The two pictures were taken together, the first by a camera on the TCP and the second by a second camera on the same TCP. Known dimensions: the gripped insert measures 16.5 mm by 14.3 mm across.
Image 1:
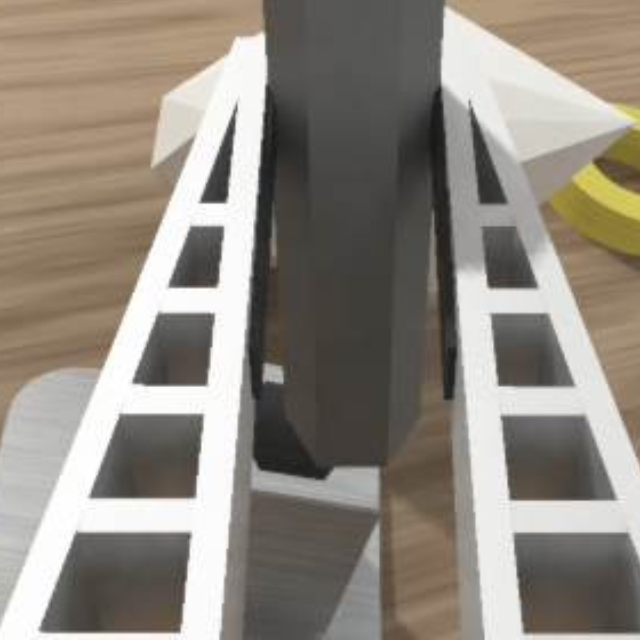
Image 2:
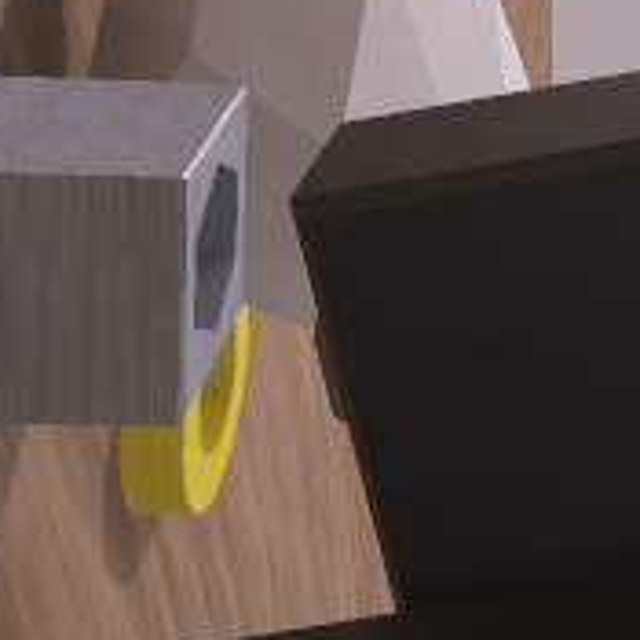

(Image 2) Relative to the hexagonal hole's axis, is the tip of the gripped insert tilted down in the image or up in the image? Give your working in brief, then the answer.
Tip at (343, 338)
10 mm back along its center line: (450, 319)
If it were straight, that would be at (455, 340)
The difference has a component of 21.2 px up in the image
At about 11.65 px/mm, that's 21.2 / 11.65 = 1.8 mm
Its back end leans asin(1.8 / 10) = 10° that way, so its tip points down in the image
=> down
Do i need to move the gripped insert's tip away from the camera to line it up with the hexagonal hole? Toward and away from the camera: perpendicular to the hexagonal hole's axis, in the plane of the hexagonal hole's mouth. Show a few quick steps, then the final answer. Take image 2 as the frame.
Image 2: tip at (343, 338), hexagonal hole at (216, 247)
Image 1: tip at (352, 420), hexagonal hole at (293, 429)
Let g be the gap along the axis, d the offset away from image 2's camera, and s the offset downward in image 2
s ≈ 7.7 mm
In image 2 it looks 11.9 mm out along the axis: 0.98 g + 0.22 d = 11.9
In image 1 it looks 3.6 mm out along the axis: 0.64 g + 0.75 d - 0.18 s = 3.6
Solving: g = 13.2 mm, d = -4.6 mm
=> yes
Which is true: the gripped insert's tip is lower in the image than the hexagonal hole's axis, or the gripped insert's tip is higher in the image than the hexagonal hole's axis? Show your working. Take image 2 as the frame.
Tip at (343, 338), hexagonal hole at (216, 247)
Gap along the axis ≈ 13.3 mm
Pushed straight in, it lands at (192, 334)
Its miss has a component of 88.7 px down in the image
Scale that way ≈ 11.51 px/mm
Offset = 88.7 / 11.51 = 7.7 mm
=> lower
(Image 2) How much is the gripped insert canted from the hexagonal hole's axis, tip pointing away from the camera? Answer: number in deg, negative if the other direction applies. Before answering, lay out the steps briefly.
If it were straight, the gripped insert would be seen about 81° from end-on
It's seen about 70° from end-on
Its back end leans 81 - 70 = 11° toward the camera, so its tip points away from the camera
=> 11
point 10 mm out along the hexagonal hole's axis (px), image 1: (311, 381)
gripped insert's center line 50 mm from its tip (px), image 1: (353, 130)
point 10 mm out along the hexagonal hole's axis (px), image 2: (325, 250)
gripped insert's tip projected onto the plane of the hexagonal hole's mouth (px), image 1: (326, 484)
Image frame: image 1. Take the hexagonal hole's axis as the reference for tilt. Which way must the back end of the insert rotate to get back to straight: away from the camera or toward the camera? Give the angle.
Away from the camera, 9°
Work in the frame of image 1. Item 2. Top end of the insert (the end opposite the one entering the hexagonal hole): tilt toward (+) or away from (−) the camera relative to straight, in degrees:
9°
